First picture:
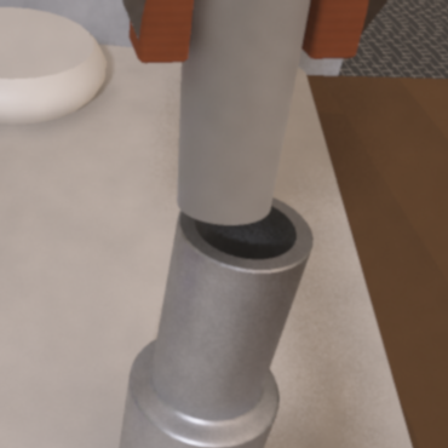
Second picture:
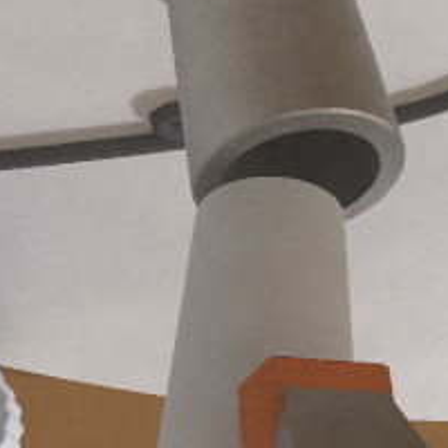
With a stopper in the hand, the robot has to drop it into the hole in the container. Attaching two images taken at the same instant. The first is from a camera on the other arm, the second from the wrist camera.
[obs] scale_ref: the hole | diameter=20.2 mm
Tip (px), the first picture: x=223, y=203
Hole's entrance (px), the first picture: x=245, y=226
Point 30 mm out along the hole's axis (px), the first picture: x=282, y=83
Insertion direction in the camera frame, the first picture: [-0.07, 0.72, 0.69]
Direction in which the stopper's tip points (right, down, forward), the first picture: [-0.01, 0.83, 0.55]
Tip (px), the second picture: x=269, y=220
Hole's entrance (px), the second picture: x=300, y=180
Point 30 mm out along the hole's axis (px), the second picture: x=348, y=390
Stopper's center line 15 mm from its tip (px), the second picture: x=265, y=321
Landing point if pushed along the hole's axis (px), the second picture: x=265, y=198
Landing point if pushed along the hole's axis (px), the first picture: x=220, y=218
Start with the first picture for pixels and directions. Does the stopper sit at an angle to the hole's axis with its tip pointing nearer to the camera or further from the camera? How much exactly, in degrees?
9° nearer
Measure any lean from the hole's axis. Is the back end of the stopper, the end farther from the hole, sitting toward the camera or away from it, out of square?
Away from it
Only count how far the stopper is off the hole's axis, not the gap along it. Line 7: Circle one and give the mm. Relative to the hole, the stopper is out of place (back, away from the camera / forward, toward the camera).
Back, away from the camera, 1.0 mm
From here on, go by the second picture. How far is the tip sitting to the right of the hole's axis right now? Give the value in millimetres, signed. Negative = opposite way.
-4.7
